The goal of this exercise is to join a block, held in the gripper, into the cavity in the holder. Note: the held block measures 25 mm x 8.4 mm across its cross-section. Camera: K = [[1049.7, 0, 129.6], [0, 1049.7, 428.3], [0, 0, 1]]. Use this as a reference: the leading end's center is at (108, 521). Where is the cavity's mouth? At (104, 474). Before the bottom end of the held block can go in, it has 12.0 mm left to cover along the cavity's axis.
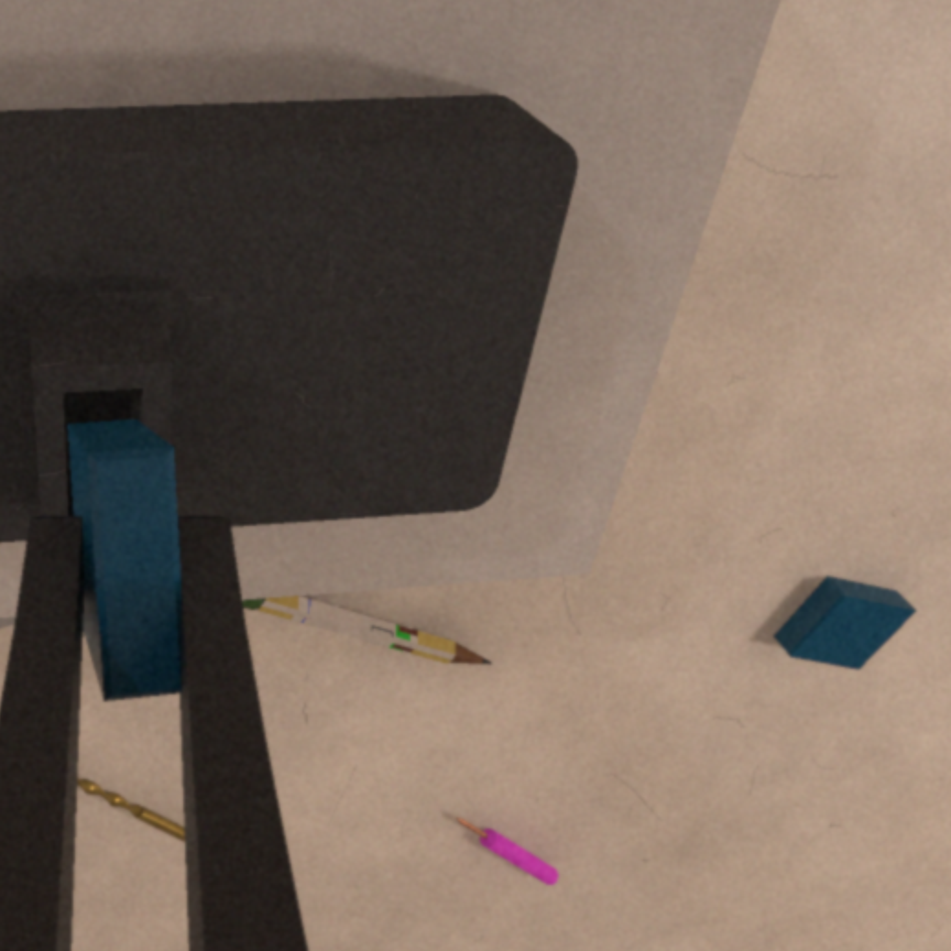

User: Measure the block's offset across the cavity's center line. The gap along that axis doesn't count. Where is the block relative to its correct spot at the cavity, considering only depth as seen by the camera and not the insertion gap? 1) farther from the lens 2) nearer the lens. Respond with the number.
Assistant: 2
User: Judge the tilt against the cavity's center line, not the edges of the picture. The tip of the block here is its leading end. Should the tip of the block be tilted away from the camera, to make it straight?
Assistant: No
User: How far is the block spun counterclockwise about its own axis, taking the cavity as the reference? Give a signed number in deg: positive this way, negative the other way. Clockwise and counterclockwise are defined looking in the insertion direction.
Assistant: 0
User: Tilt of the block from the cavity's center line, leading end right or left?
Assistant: left
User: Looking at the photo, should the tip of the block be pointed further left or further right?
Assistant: It should be pointed further right.
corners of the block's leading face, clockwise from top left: (74, 429), (130, 425), (141, 610), (86, 615)
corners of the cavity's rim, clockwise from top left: (62, 392), (142, 388), (141, 547), (69, 552)
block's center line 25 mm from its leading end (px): (135, 570)
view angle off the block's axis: 13°
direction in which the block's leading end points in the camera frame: [-0.13, -0.11, 0.99]
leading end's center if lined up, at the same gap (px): (112, 531)
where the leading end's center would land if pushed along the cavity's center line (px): (100, 464)
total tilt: 28°
